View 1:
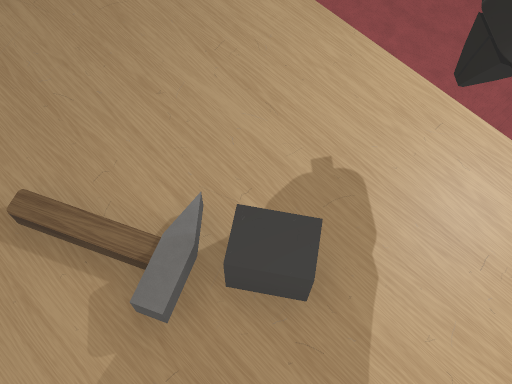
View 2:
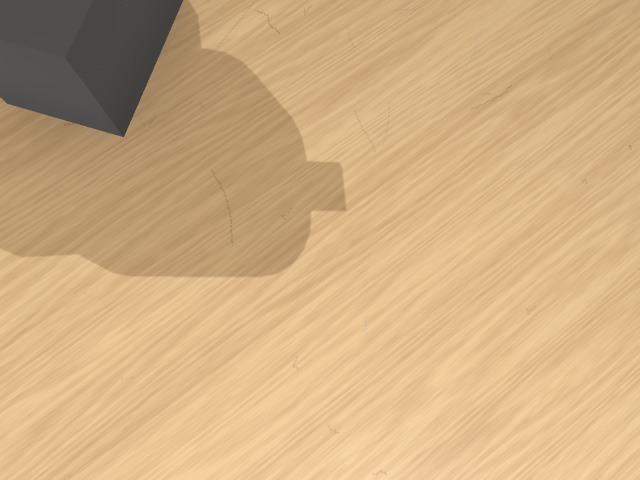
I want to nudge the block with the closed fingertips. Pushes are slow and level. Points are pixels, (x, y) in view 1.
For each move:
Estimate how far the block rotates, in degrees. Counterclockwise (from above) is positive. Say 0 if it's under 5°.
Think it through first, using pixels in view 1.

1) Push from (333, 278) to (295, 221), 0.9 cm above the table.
Center of mass: (272, 253)
Looking along the push, its line passes 4.3 cm right of the center of mass.
Pushing on the right turns it counterclockwise.
Answer: 27
